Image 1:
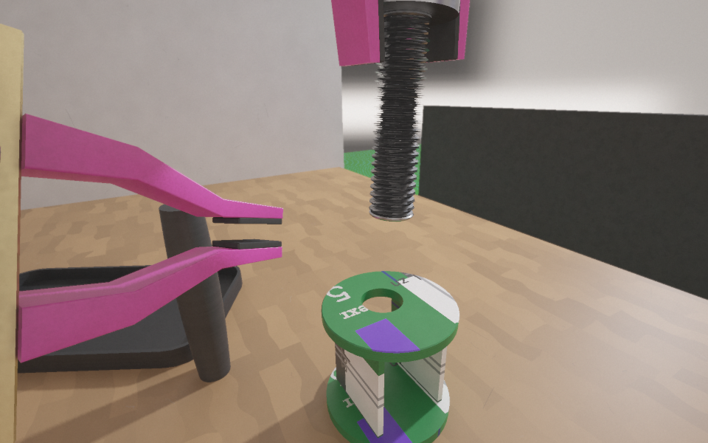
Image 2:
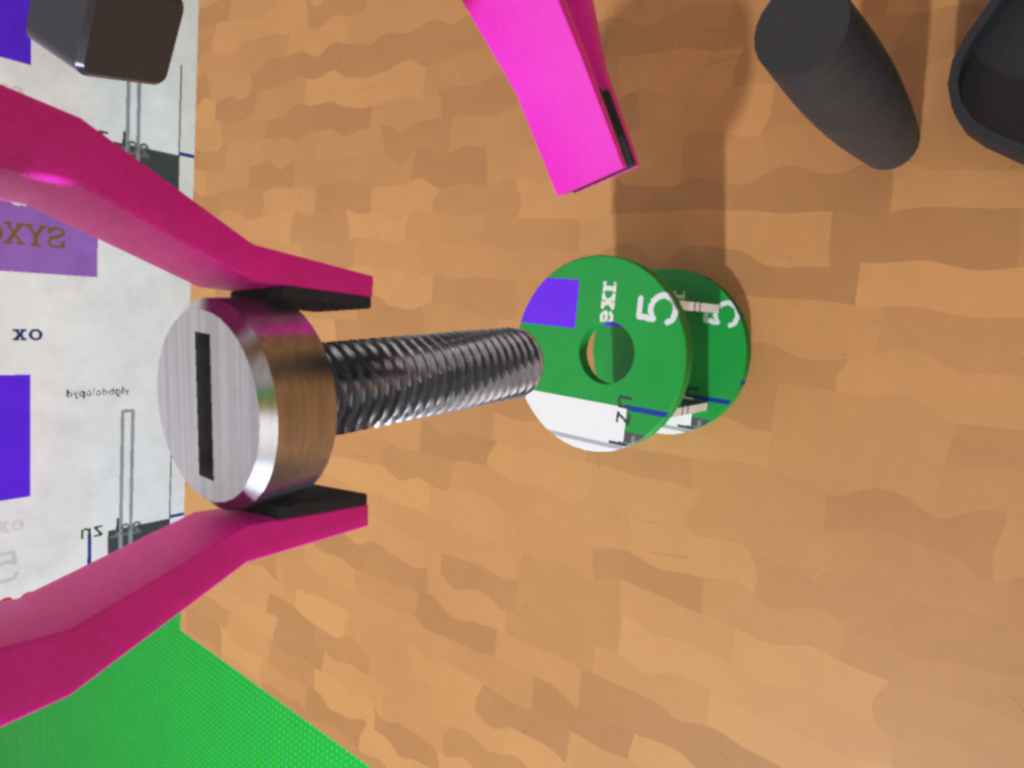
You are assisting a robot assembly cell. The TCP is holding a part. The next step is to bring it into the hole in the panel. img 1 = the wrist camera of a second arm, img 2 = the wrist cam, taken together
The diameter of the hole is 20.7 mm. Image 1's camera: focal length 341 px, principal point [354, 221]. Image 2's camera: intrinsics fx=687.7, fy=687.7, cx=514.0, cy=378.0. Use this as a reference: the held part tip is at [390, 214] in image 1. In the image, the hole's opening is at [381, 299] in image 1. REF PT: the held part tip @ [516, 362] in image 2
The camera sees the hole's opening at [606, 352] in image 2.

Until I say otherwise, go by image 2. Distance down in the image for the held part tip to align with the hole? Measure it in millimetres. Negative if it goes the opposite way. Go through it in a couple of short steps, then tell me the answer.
Tip at [516, 362], hole at [606, 352]
Gap along the axis ≈ 44.4 mm
Pushed straight in, it lands at [598, 358]
Its miss has a component of 5.7 px down in the image
Scale that way ≈ 3.05 px/mm
Offset = 5.7 / 3.05 = 1.9 mm
Answer: -1.9
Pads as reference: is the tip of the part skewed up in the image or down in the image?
Up
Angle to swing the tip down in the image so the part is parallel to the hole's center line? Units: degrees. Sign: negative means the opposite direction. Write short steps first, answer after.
Tip at [516, 362]
50 mm back along its center line: [379, 381]
If it were straight, that would be at [379, 367]
The difference has a component of 13.9 px down in the image
At about 4.53 px/mm, that's 13.9 / 4.53 = 3.1 mm
Its back end leans asin(3.1 / 50) = 4° that way, so its tip points up in the image
Answer: 4
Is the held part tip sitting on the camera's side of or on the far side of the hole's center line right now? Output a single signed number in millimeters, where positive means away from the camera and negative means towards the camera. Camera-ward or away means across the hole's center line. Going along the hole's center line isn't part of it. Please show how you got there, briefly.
Image 2: tip at [516, 362], hole at [606, 352]
Image 1: tip at [390, 214], hole at [381, 299]
Let g be the gap along the axis, d the offset away from image 2's camera, and s the offset downward in image 2
s ≈ 1.9 mm
In image 2 it looks 24.6 mm out along the axis: 0.5 g + 0.87 d - 0.01 s = 24.6
In image 1 it looks 36.4 mm out along the axis: 0.83 g - 0.4 d + 0.39 s = 36.4
Solving: g = 44.3 mm, d = 2.8 mm
Answer: 2.8
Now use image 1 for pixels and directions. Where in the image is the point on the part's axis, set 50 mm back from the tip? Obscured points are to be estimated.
[399, 93]
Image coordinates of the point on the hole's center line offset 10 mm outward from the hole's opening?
[382, 282]
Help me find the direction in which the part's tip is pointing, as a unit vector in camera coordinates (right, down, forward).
[-0.03, 0.95, 0.32]
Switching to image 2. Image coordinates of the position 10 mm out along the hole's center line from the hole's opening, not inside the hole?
[590, 353]
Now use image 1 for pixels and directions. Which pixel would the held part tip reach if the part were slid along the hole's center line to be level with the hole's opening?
[388, 301]
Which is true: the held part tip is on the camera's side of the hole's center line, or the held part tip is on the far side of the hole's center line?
Camera's side
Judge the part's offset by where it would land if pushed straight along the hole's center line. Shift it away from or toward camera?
Away
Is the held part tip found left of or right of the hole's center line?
Right
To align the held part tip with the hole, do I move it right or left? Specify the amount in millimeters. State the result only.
Left, 3.4 mm
